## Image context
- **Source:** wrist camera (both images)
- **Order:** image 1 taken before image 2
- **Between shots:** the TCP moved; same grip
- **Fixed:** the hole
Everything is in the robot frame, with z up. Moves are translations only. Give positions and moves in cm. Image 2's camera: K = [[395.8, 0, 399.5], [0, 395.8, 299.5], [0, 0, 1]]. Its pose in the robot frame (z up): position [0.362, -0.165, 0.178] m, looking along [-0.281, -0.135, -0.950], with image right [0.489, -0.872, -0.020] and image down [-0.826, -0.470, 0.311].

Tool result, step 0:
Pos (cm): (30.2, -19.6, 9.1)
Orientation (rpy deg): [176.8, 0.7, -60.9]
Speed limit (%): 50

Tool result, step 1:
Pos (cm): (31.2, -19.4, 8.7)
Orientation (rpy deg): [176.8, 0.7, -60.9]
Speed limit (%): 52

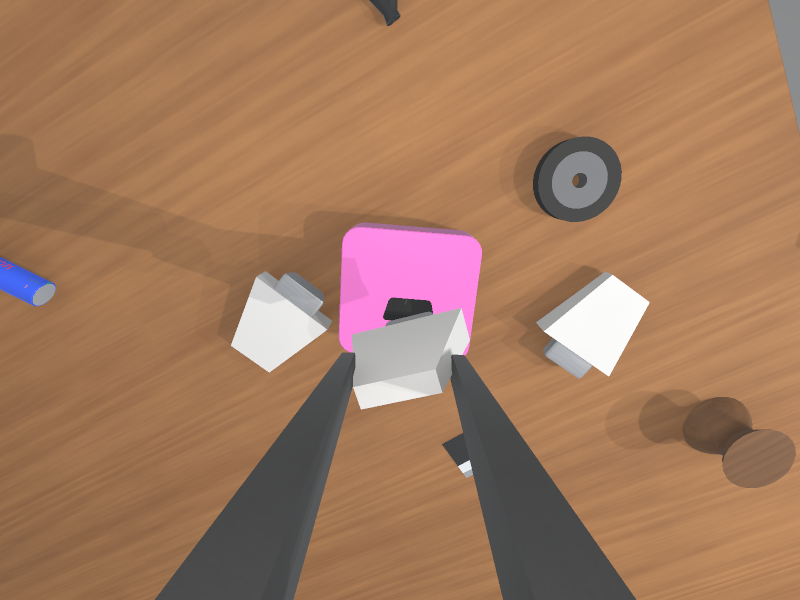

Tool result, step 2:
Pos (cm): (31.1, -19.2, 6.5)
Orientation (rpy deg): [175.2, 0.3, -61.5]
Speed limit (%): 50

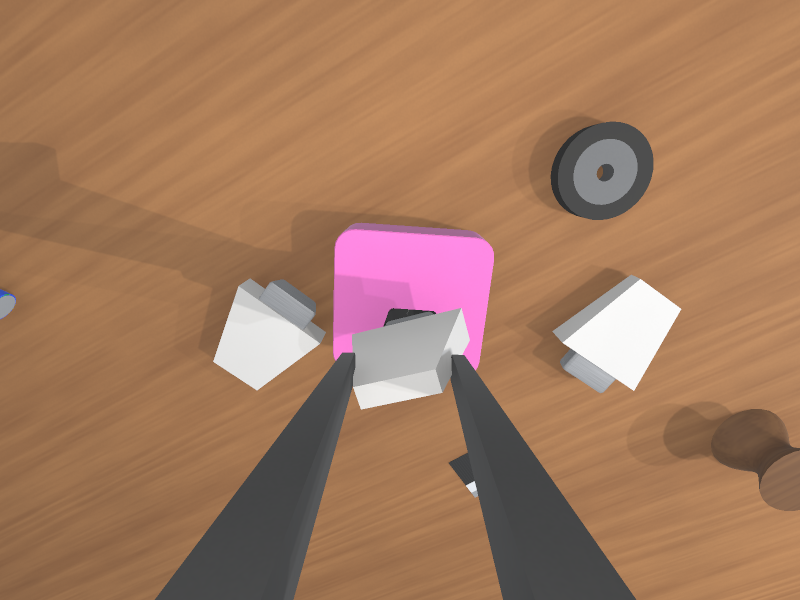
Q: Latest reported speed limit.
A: 50%
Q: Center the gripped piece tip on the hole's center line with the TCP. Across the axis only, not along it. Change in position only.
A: (0.0, 0.0, 0.0)
